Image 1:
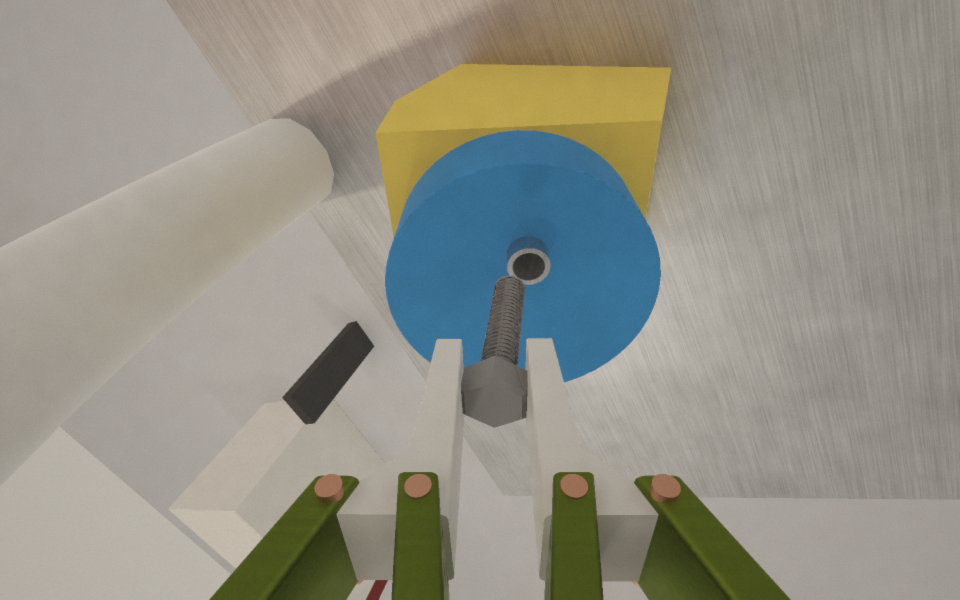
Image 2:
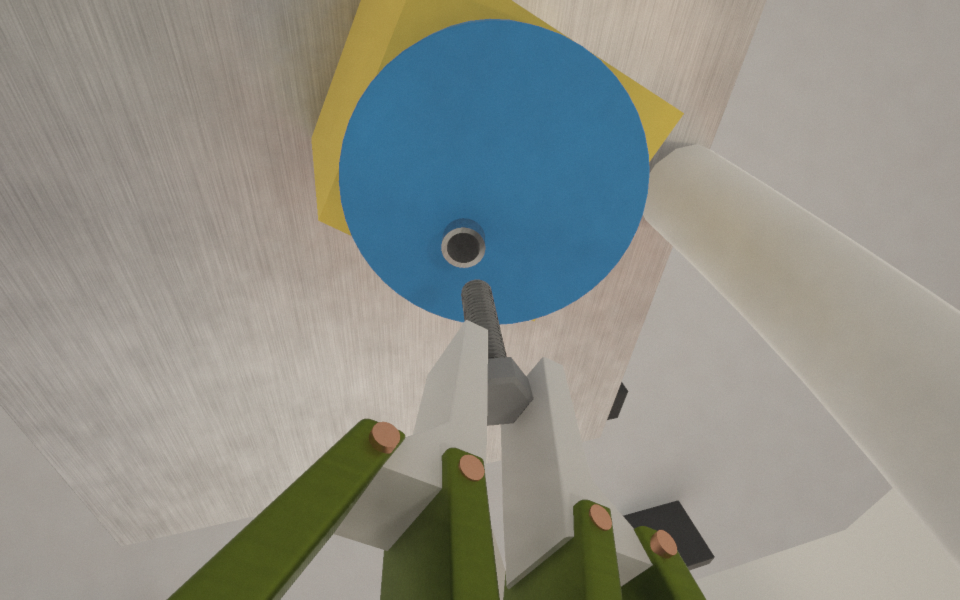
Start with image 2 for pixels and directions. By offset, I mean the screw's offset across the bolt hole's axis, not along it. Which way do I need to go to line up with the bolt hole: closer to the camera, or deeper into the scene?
Closer to the camera.
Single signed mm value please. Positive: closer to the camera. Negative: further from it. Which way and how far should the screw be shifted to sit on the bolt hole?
6.8
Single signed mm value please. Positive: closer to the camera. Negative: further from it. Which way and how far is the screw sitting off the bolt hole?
-6.8
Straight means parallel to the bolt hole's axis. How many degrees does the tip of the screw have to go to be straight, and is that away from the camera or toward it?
3°, away from the camera
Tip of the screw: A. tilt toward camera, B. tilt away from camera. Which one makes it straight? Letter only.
B
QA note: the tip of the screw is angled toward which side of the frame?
Left
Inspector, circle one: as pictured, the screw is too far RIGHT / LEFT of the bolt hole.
Right
